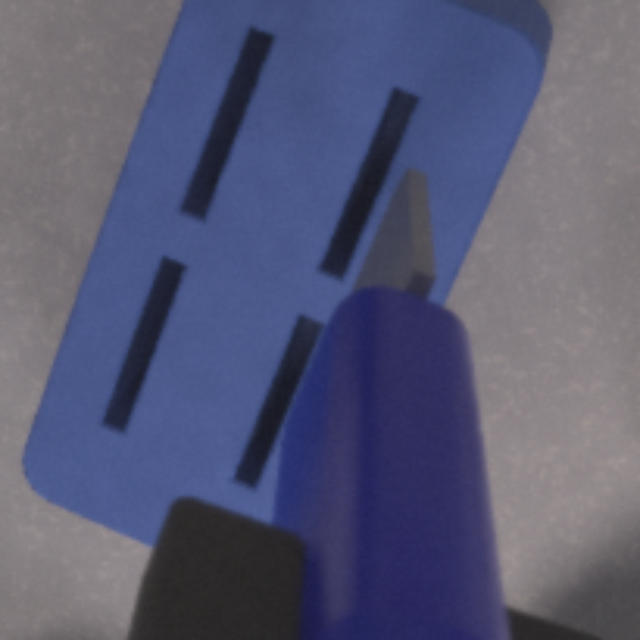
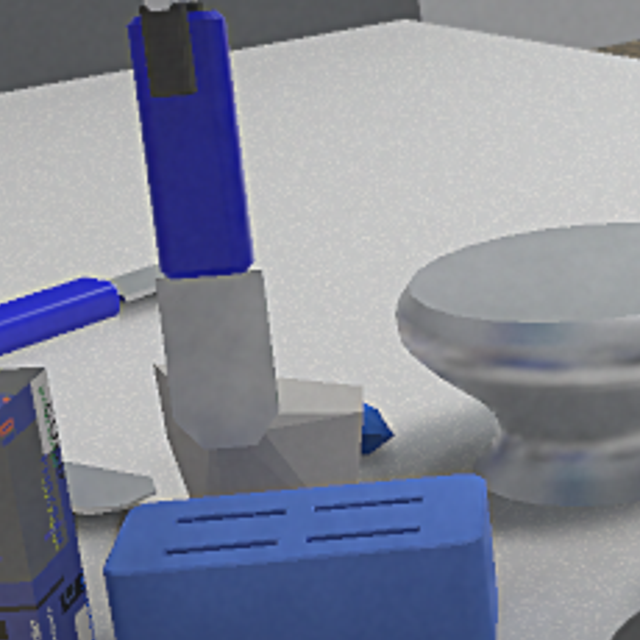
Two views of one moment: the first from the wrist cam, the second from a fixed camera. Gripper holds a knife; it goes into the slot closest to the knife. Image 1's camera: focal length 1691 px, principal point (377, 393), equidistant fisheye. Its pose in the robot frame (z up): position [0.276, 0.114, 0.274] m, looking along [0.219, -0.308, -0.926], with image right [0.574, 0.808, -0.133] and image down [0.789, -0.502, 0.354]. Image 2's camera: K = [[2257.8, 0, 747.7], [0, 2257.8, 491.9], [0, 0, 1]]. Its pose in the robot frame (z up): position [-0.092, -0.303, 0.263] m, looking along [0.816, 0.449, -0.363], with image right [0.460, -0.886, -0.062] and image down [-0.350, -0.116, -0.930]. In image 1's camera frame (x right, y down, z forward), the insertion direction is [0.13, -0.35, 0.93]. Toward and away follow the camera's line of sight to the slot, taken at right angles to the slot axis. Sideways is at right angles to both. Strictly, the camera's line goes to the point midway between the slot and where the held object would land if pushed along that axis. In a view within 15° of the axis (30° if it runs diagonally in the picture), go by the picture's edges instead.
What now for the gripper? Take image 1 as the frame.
Tilt the knife's rear end 8.2° left, pivoting on its tip. Shift the knife 4 mm left and 1 mm to the near side. Then push it straight in.
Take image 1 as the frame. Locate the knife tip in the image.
(375, 245)
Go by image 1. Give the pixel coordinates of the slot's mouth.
(367, 185)
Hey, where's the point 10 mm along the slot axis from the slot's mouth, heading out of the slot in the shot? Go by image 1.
(356, 204)
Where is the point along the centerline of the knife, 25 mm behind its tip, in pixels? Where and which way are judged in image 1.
(375, 321)
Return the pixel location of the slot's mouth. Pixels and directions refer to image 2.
(230, 515)
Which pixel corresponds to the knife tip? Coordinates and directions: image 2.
(231, 446)
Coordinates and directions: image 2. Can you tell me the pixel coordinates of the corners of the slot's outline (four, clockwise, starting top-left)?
(177, 518), (285, 508), (284, 513), (175, 523)
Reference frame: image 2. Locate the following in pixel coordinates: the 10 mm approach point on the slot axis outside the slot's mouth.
(224, 477)
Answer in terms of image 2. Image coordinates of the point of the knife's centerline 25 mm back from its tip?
(218, 346)
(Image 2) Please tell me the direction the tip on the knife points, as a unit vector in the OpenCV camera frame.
[0.07, 0.97, 0.23]
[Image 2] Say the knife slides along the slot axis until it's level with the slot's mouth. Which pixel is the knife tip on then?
(240, 508)
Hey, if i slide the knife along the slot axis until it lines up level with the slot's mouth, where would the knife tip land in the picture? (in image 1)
(392, 211)
